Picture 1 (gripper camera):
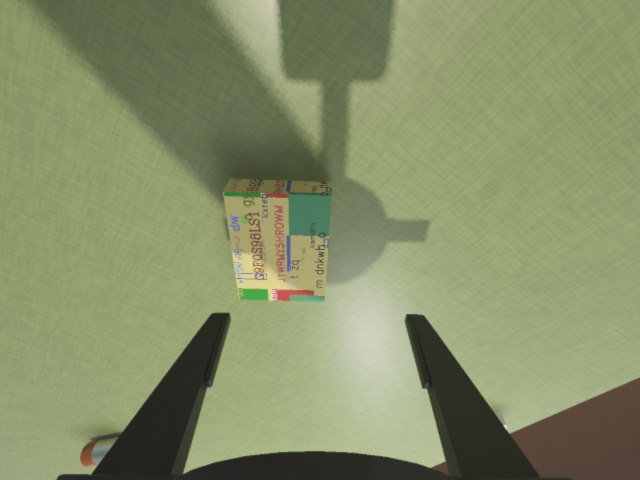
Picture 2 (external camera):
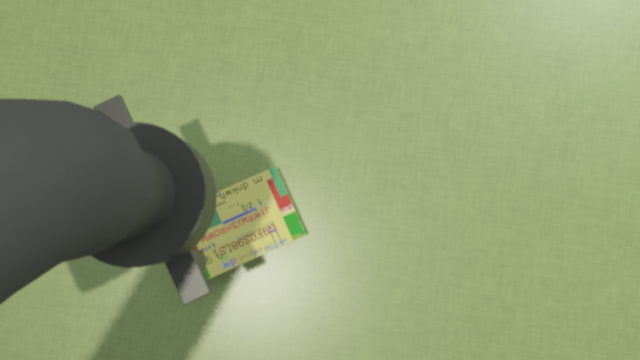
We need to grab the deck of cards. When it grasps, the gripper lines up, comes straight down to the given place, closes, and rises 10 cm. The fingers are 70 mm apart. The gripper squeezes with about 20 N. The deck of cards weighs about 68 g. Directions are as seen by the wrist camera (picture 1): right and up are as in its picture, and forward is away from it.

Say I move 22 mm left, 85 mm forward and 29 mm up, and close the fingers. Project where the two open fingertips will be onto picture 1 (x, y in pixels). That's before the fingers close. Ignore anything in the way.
(232, 242) and (337, 243)

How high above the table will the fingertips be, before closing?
4 mm

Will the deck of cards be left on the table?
No
